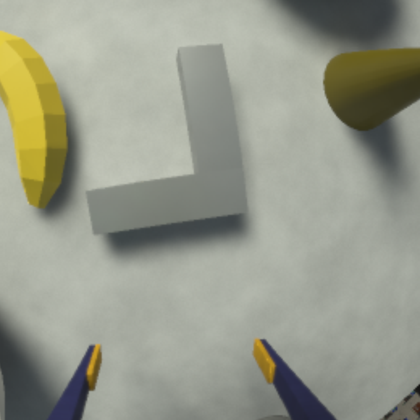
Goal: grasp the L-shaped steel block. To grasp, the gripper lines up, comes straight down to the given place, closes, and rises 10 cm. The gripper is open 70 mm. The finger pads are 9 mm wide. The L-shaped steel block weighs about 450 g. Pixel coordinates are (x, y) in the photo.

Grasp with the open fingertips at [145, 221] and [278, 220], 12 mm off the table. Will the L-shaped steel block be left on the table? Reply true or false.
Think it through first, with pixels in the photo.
Way in: a finger hits the L-shaped steel block at [144, 227].
Answer: true
